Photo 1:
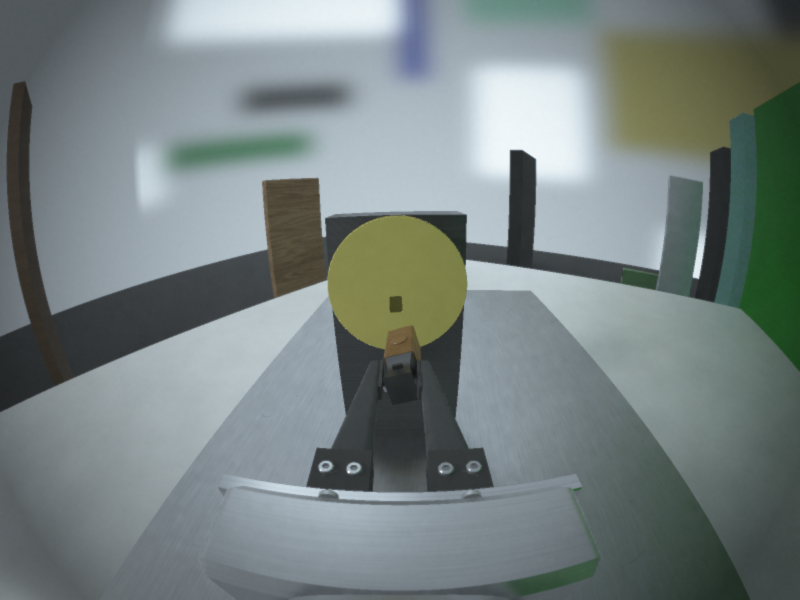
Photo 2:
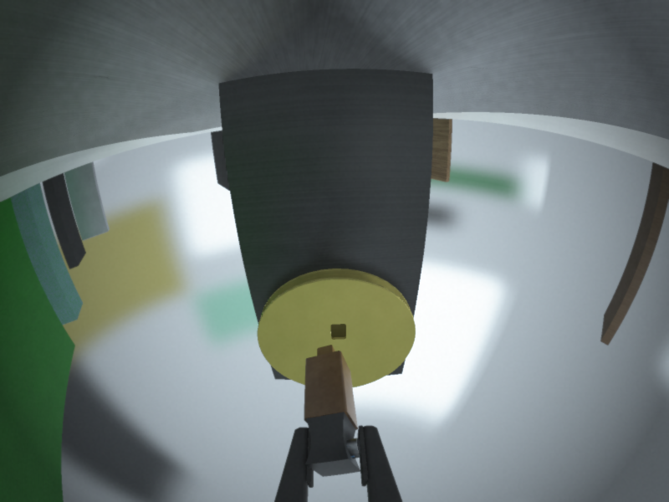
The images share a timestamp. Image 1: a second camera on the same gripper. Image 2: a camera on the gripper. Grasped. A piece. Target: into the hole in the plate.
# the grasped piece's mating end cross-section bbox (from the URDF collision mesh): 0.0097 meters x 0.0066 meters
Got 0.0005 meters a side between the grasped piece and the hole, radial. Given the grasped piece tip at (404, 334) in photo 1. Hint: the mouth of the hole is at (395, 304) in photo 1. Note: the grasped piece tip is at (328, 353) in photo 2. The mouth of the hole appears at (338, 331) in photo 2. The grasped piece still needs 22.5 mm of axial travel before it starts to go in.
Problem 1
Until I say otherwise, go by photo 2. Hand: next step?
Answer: Roll the piece 15° clockwise, as seen from its rear end. Move the piece 5.0 mm right and 9.3 mm to the far side. Then slide it straight in.
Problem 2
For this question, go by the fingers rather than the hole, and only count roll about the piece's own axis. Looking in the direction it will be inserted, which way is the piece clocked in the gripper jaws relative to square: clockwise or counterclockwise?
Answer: Counterclockwise
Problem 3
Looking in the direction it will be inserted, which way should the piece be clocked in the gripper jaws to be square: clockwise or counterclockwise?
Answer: Clockwise
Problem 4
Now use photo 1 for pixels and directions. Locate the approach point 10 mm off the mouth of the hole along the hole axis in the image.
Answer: (395, 310)
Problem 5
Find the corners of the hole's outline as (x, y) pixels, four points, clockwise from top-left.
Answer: (389, 296), (402, 296), (402, 312), (389, 313)
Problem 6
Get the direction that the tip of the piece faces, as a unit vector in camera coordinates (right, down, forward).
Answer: [0.04, -0.36, 0.93]
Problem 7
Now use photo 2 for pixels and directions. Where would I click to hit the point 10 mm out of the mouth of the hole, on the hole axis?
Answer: (339, 346)
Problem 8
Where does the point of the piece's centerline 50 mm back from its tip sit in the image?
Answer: (334, 468)
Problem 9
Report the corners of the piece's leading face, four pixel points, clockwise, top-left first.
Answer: (317, 348), (331, 344), (338, 358), (324, 361)
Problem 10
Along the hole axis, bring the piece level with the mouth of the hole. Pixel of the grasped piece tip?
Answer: (328, 318)
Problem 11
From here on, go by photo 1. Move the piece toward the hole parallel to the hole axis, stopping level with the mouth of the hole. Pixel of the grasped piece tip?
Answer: (404, 318)
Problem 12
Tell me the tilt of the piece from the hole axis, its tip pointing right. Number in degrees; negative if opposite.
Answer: +2
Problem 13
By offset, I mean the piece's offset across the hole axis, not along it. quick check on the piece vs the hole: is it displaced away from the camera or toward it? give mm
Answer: away from the camera, 9.2 mm
